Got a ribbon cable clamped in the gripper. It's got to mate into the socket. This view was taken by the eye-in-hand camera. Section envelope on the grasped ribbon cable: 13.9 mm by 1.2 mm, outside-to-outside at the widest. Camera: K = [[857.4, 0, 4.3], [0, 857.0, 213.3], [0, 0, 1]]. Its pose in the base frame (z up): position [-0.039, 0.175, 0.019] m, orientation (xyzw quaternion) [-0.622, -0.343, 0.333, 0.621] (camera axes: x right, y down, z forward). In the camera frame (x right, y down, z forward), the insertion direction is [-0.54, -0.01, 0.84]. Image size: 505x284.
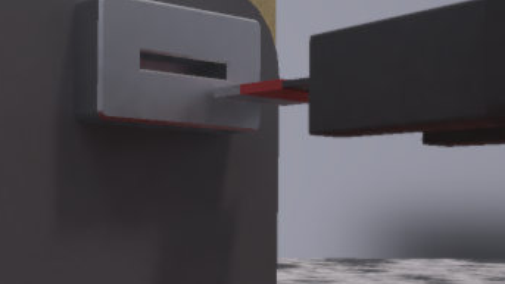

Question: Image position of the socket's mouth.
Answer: (186, 66)
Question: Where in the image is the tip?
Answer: (250, 97)
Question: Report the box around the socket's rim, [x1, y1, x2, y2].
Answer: [141, 51, 228, 79]
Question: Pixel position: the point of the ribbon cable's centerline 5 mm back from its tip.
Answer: (282, 93)
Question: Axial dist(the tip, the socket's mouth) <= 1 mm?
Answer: yes
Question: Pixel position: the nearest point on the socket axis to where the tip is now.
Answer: (189, 65)
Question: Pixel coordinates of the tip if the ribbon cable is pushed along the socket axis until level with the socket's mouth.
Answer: (247, 97)
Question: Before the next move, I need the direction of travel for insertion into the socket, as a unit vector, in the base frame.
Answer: [-1.00, 0.00, 0.00]
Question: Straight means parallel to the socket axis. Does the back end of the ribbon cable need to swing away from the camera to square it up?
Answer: No
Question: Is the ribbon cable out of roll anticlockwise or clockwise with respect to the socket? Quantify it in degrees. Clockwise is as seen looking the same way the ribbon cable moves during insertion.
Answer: 0°
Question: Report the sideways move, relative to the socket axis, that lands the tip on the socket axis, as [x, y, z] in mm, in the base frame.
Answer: [0.0, -11.0, 3.0]
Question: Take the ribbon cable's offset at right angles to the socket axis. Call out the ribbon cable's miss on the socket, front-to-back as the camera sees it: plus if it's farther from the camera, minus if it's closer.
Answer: +10.2 mm
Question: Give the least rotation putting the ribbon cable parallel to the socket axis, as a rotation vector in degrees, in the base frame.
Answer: [0, 0, -2]
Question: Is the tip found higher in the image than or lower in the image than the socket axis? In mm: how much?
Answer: 5.1 mm lower
